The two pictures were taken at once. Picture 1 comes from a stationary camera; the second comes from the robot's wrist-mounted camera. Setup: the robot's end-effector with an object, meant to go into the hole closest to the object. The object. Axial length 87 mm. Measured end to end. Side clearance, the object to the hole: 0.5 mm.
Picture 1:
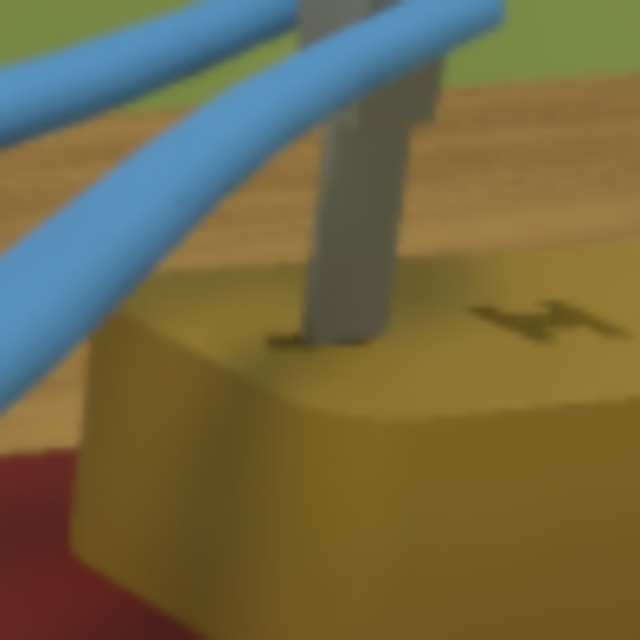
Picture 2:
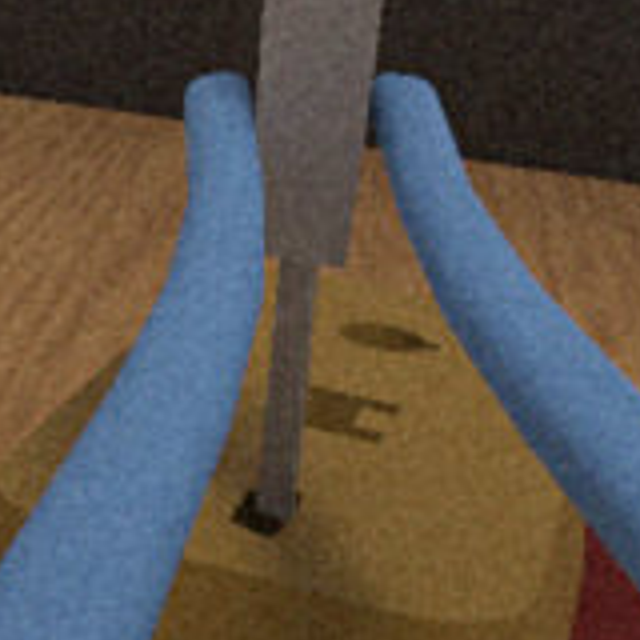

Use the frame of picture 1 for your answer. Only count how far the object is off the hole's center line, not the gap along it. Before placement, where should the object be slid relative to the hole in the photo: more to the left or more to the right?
It should be slid more to the left.
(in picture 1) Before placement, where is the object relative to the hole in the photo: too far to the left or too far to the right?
It's too far to the right.
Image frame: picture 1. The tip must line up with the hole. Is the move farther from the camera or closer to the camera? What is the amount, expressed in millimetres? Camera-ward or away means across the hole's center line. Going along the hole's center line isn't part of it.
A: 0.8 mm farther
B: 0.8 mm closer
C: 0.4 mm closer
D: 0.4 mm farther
B
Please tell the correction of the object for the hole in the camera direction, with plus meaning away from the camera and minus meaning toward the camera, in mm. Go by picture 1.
-0.8 mm
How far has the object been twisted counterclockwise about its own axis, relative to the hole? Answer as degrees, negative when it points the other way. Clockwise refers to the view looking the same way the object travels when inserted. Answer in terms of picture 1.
9
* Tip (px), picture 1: (338, 337)
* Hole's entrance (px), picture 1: (312, 339)
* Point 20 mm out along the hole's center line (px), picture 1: (340, 93)
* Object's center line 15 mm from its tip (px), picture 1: (360, 154)
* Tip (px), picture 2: (277, 497)
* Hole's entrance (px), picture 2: (264, 508)
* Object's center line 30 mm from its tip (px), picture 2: (316, 83)
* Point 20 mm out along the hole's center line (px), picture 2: (290, 227)
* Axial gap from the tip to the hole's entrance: 0.2 mm
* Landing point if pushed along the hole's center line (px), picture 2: (277, 500)
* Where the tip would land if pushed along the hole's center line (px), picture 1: (338, 339)
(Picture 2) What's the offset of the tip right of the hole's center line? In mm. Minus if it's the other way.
0.9
